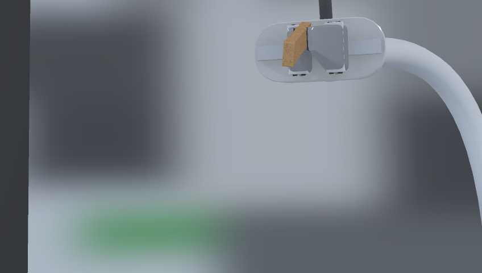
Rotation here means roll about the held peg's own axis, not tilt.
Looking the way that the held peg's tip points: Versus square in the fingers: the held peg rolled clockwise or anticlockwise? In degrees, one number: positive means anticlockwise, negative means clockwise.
9
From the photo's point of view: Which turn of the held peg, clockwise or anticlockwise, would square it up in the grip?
anticlockwise
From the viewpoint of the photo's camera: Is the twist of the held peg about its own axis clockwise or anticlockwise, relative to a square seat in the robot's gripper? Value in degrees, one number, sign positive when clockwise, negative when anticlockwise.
9
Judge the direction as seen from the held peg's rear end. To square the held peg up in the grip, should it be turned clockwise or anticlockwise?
clockwise
